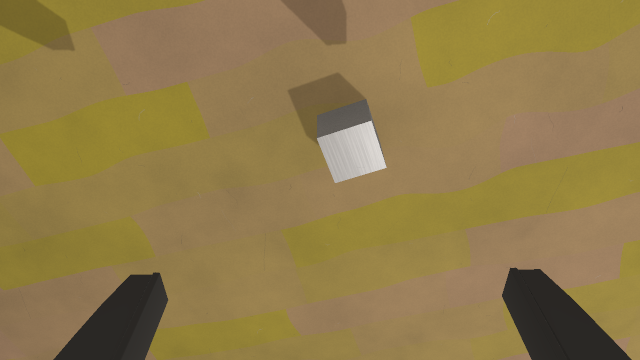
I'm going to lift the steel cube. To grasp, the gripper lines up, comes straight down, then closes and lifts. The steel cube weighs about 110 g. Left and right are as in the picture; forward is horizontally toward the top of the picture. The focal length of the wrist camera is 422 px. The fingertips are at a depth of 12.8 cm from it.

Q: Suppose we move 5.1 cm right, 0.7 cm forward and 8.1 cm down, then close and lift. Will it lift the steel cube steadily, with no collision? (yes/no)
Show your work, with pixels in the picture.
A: Open fingertips: (329, 143) and (555, 139)
Their height above the table: 1.5 cm
Way in: a finger hits the steel cube at (327, 164).
Answer: no

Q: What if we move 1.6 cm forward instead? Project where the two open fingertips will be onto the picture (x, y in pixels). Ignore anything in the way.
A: (153, 246) and (518, 241)

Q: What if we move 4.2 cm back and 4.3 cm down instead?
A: (213, 281) and (447, 278)

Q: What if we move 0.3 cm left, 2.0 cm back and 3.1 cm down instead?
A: (191, 263) and (456, 259)

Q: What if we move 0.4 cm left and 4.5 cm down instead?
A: (189, 200) and (451, 196)

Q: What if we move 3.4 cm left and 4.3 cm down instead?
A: (111, 203) and (376, 199)
